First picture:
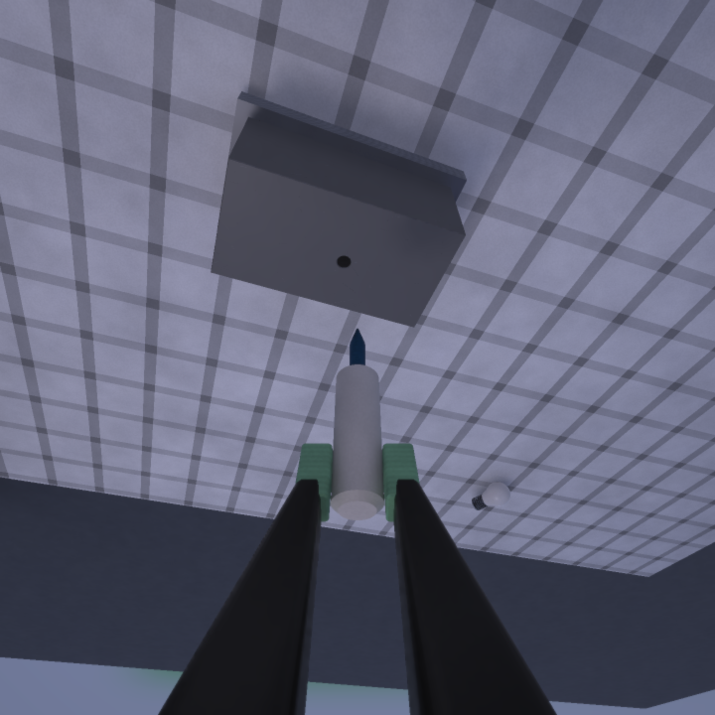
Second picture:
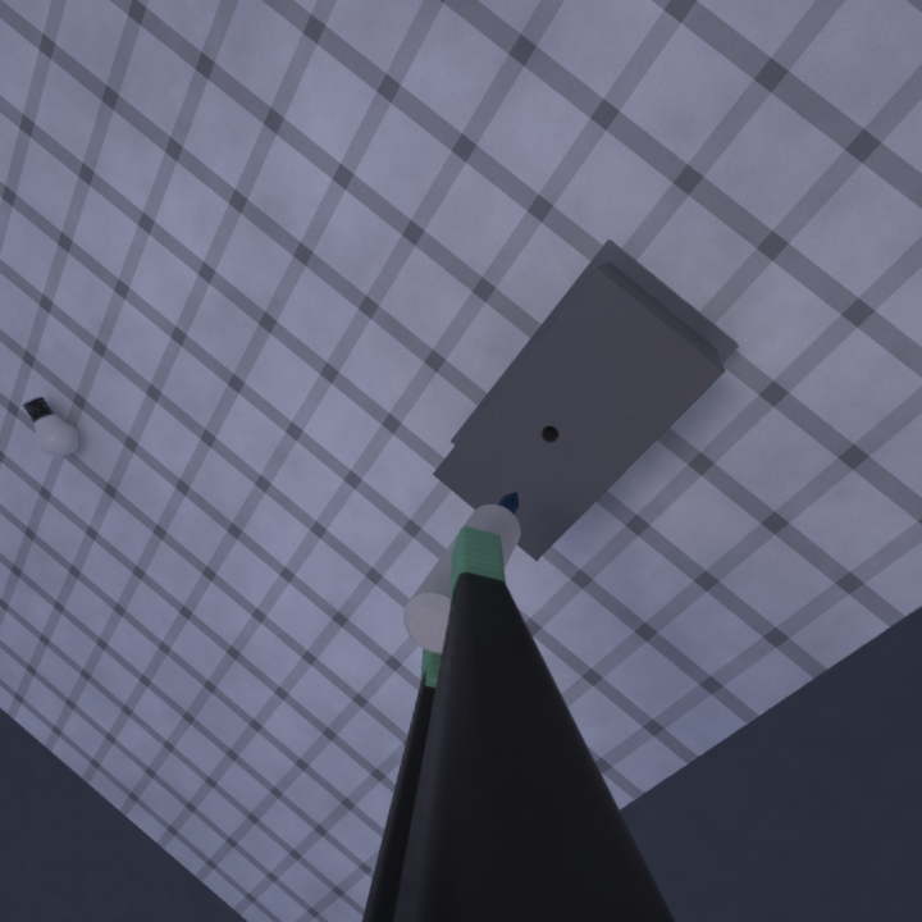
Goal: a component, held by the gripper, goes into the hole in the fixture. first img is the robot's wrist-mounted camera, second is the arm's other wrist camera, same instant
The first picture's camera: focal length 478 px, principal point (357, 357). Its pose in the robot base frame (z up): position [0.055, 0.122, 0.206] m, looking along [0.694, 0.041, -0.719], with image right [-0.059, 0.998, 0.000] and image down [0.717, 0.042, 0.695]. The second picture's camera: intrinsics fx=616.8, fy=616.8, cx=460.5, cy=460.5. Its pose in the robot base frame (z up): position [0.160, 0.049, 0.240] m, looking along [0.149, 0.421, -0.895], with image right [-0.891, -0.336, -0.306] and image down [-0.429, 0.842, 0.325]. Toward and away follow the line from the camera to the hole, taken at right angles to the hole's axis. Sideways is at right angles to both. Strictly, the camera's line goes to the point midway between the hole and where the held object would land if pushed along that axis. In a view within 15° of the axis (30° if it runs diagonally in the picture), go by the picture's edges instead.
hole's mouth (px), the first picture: (343, 262)
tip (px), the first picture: (357, 329)
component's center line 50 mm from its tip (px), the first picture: (357, 442)
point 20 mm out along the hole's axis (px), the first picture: (342, 290)
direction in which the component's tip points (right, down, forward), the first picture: [0.00, -0.70, 0.72]
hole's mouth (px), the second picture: (550, 434)
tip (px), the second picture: (516, 493)
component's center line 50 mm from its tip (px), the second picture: (465, 575)
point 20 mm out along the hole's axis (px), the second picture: (539, 452)
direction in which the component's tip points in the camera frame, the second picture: [0.31, -0.33, 0.89]
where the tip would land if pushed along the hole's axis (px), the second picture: (543, 448)
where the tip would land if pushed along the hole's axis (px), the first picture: (357, 263)

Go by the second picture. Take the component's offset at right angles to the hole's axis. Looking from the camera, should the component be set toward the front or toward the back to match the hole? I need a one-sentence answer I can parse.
It should be set toward the front.

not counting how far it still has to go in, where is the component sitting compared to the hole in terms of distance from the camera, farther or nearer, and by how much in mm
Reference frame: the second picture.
farther, 5.8 mm
